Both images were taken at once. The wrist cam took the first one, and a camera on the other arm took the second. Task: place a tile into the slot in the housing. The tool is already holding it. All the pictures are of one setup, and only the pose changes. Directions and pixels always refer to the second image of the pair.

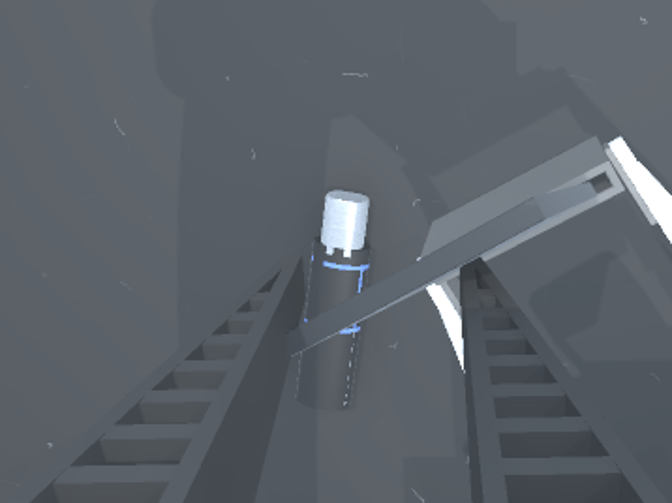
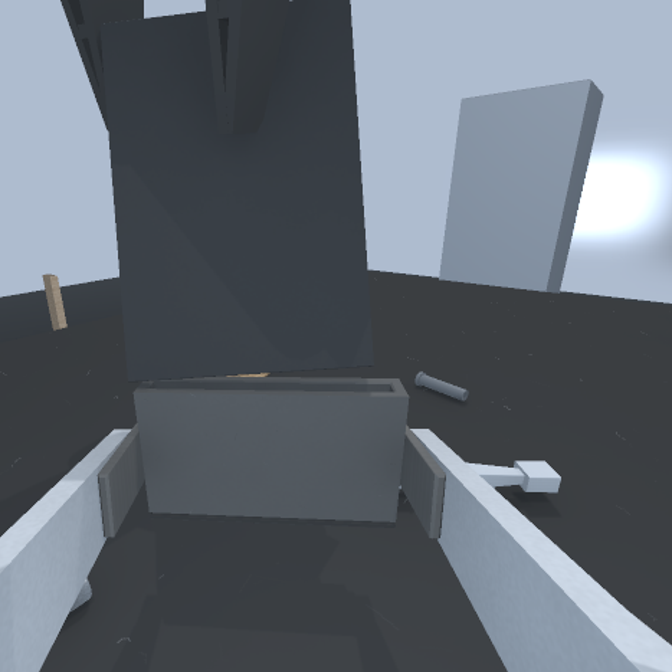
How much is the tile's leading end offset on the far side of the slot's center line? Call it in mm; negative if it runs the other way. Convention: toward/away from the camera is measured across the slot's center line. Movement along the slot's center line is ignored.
0
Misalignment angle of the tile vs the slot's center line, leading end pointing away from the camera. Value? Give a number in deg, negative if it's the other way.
-18.0
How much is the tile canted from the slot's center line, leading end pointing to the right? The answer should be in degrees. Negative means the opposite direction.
+2.7
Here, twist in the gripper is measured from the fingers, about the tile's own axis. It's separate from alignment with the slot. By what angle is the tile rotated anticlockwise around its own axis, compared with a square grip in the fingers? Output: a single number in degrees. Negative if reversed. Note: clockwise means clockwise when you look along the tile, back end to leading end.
+28.3
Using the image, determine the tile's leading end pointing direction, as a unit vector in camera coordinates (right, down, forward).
[0.07, 1.00, 0.02]

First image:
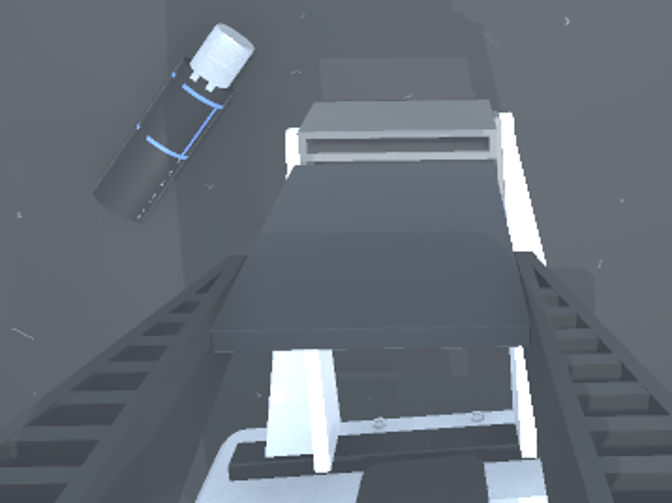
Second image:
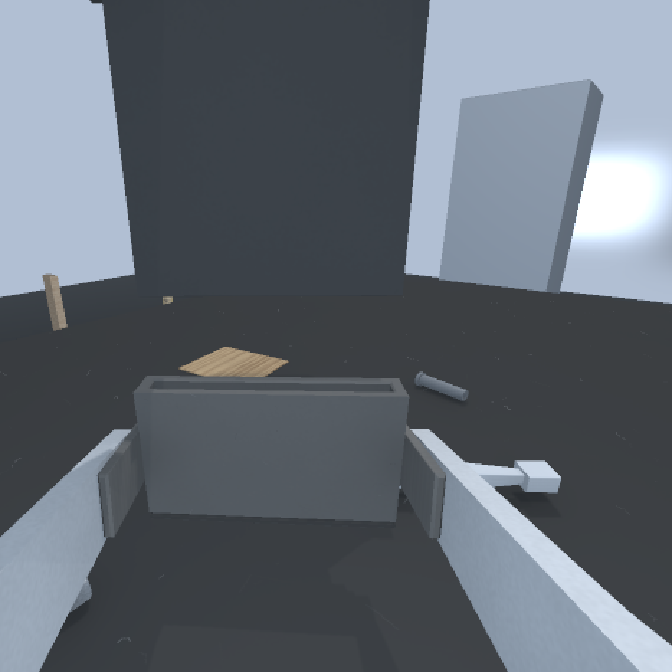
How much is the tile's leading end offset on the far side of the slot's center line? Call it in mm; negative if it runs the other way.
0
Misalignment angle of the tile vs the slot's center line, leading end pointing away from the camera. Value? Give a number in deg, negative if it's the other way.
0.0
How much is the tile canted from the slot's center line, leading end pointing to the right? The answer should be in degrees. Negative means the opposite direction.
0.0
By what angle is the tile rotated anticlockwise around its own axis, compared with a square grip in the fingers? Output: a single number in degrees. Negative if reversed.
0.0
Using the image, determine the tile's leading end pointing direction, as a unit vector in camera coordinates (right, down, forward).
[0.02, 0.94, 0.33]

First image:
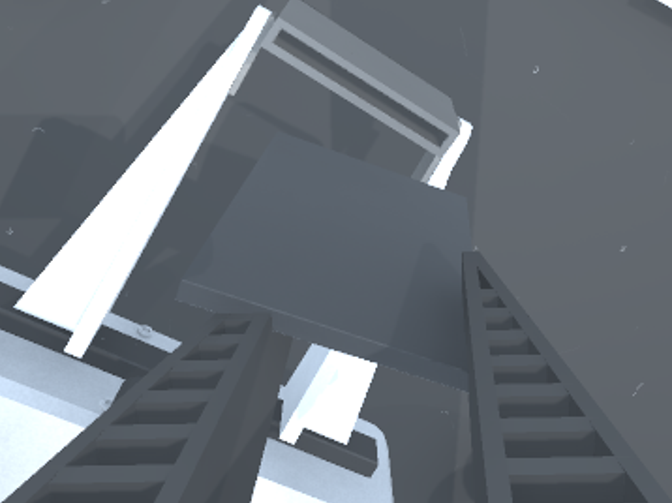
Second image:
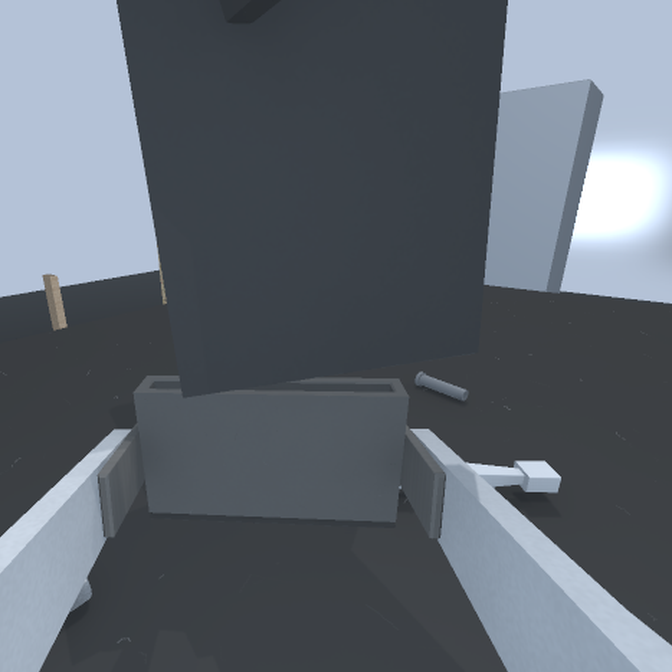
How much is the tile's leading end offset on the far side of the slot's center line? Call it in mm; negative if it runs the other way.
-14
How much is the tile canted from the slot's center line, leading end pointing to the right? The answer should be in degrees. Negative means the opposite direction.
+4.0
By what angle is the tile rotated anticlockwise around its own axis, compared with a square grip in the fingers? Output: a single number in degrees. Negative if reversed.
-21.8
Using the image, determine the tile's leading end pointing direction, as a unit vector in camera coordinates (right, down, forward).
[0.09, 0.94, 0.33]

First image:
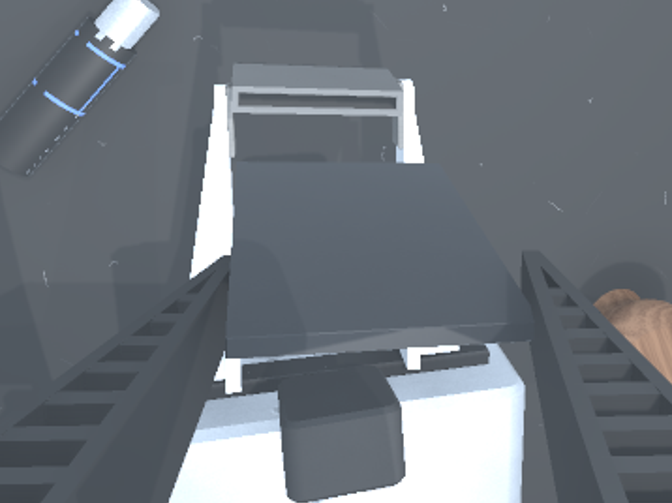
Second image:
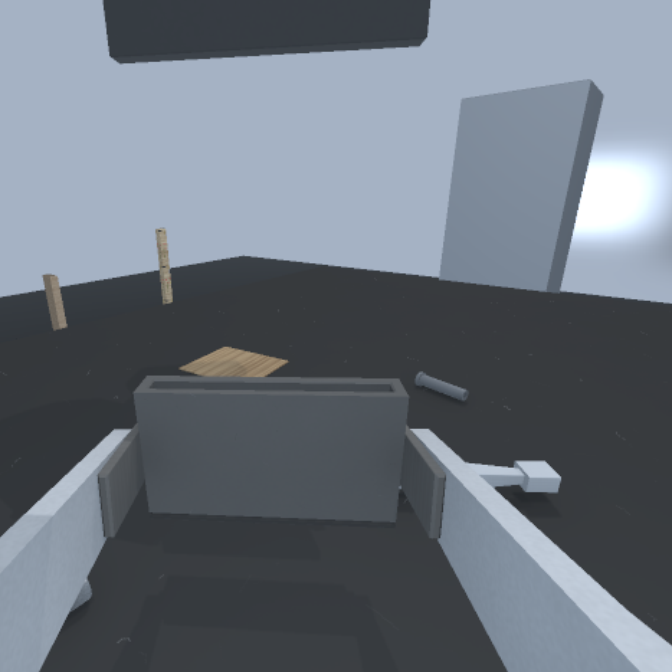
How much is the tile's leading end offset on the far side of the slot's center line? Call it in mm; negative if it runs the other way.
0
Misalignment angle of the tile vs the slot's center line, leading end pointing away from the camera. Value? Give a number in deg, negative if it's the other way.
-0.1
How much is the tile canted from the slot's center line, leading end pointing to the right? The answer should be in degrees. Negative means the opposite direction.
+0.3
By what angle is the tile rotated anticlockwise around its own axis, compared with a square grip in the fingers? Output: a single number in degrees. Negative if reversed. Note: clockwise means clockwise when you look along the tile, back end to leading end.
-6.3
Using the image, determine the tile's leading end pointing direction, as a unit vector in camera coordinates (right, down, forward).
[0.03, 0.94, 0.33]
